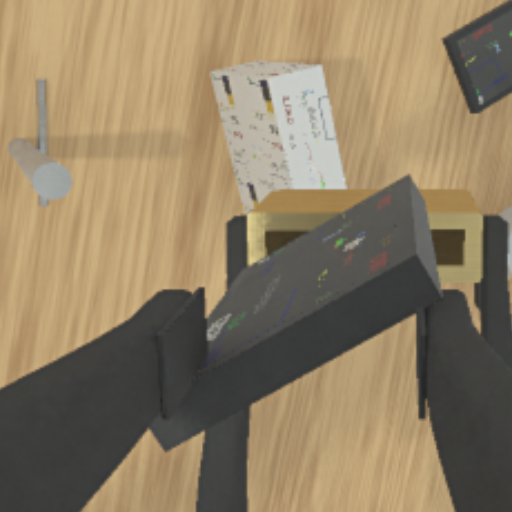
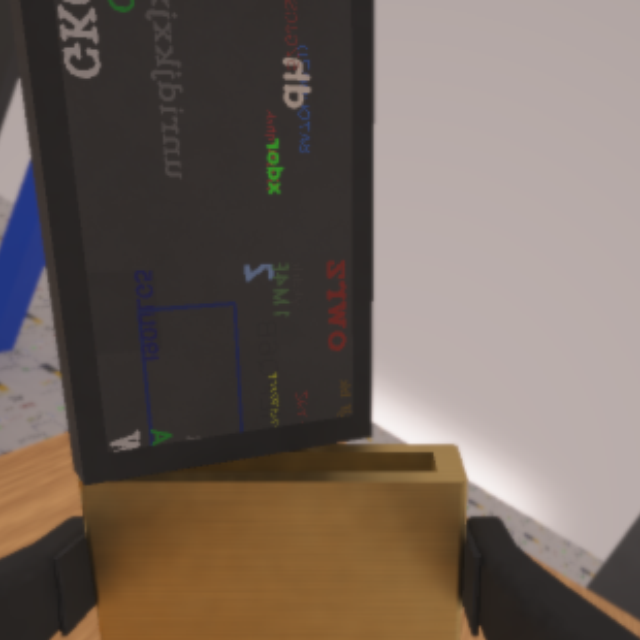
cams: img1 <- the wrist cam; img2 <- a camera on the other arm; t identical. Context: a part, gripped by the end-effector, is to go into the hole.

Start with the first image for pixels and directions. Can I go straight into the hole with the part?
No. Twist the part 30° clockwise, as seen from its tail end. Shift the part 9 mm right and 4 mm down in the image. Then push it straight in.
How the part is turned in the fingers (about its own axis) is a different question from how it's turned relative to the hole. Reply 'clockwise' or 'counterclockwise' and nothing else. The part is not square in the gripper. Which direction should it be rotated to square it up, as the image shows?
clockwise
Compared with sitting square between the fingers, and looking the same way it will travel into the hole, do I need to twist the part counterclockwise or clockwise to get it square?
clockwise
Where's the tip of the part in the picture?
(333, 235)
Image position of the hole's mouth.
(364, 248)
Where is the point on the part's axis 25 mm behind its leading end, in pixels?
(325, 254)
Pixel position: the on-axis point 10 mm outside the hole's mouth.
(363, 256)
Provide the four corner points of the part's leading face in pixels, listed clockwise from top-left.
(242, 269), (409, 173), (424, 200), (259, 295)
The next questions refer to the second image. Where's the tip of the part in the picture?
(232, 453)
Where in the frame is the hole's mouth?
(278, 461)
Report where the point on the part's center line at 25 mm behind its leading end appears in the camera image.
(223, 311)
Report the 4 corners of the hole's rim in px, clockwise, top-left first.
(130, 452), (433, 452), (437, 471), (113, 471)
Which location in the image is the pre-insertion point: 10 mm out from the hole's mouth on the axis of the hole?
(276, 406)
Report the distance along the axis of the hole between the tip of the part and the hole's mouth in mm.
0 mm
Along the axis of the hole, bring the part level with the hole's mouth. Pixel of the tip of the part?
(232, 454)
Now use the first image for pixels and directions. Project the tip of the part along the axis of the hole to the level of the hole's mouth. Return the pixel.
(333, 235)
